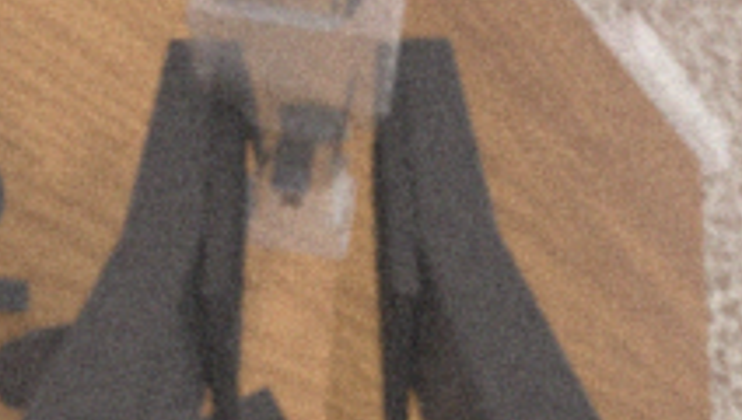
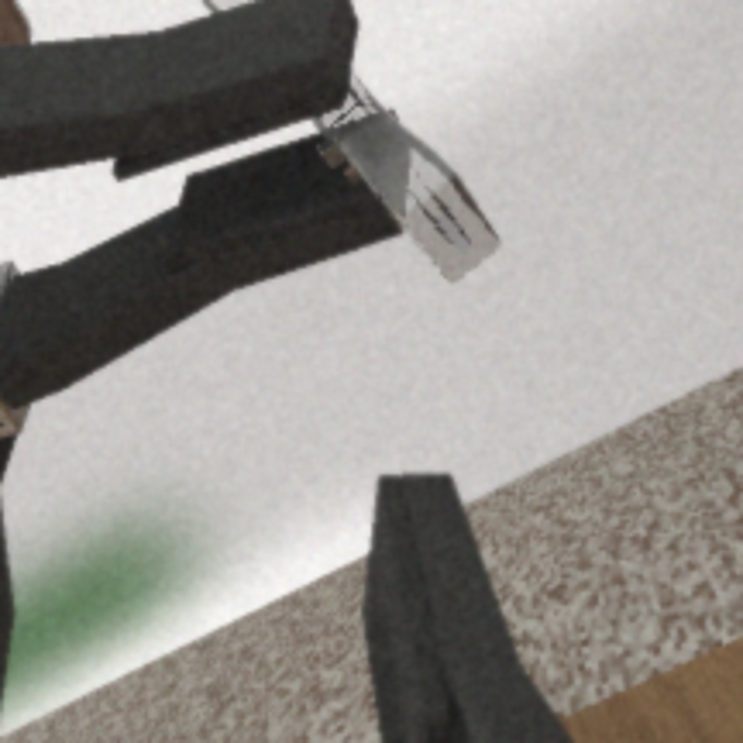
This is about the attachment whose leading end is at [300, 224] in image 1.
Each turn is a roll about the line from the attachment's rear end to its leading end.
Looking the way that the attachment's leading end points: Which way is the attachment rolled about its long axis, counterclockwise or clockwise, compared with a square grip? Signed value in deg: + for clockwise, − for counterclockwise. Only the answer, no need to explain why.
+10
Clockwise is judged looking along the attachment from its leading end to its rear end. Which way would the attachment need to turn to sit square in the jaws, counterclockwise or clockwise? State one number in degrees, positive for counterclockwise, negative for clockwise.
-10
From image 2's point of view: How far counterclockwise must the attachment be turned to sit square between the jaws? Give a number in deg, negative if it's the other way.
-10
